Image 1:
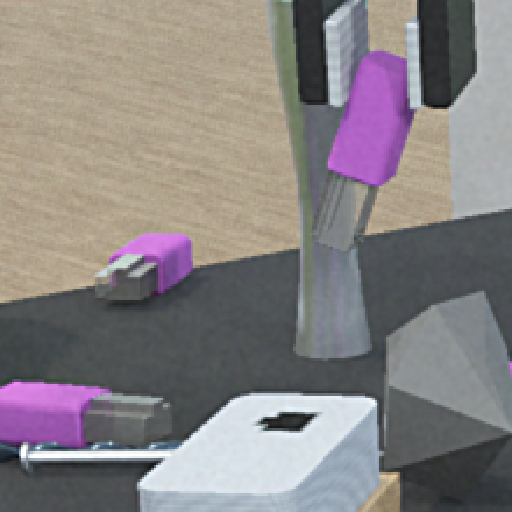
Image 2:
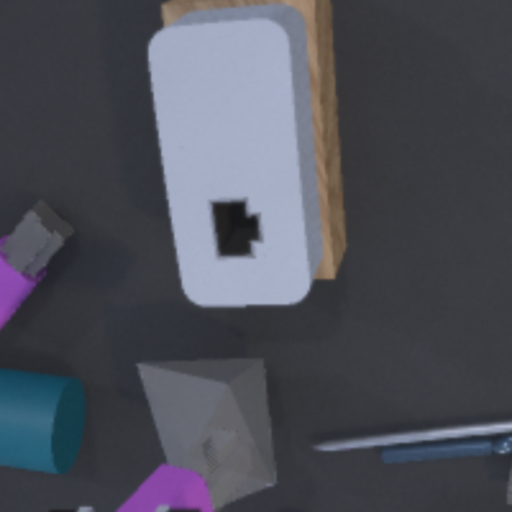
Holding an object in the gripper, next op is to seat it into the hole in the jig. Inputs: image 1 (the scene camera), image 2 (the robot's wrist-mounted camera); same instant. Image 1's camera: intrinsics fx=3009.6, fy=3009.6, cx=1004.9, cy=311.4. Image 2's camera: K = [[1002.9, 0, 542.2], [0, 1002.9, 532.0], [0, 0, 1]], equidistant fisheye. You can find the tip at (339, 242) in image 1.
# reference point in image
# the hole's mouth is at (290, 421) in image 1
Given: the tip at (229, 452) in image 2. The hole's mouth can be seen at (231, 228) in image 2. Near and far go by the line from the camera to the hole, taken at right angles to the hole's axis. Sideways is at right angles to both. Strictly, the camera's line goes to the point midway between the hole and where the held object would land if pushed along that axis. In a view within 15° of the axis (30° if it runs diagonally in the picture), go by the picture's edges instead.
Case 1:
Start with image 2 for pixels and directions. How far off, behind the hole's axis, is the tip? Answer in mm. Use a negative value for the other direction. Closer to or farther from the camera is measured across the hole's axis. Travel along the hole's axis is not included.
32.0
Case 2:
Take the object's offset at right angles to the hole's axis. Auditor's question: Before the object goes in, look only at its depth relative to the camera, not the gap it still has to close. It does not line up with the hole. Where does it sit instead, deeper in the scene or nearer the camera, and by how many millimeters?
Deeper in the scene, 32.0 mm
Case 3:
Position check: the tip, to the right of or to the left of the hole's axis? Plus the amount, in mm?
right, 19.9 mm
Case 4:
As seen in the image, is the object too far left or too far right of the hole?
Too far right
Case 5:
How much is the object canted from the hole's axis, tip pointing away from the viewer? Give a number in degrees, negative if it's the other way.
-11
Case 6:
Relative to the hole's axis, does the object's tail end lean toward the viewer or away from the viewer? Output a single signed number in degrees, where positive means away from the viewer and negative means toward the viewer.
11
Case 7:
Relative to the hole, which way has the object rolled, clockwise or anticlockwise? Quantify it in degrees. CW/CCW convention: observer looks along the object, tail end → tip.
anticlockwise, 1°
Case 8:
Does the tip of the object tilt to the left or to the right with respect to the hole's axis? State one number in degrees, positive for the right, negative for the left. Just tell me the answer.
16
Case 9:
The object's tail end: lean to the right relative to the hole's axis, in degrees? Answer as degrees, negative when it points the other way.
-16
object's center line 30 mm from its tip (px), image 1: (383, 101)
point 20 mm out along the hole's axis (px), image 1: (285, 318)
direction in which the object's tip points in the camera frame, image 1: [-0.34, 0.91, 0.24]
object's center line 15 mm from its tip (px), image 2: (189, 496)
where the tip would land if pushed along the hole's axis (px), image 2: (256, 384)
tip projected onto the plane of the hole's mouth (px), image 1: (345, 367)
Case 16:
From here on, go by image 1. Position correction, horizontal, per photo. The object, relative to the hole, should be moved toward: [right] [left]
Left
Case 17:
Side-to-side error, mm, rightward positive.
10.8 mm
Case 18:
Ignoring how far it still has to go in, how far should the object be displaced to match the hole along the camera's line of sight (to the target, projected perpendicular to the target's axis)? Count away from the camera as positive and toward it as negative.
-36.1 mm
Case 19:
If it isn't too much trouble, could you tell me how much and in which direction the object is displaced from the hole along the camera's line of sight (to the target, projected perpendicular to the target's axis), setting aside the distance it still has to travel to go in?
36.1 mm away from the camera
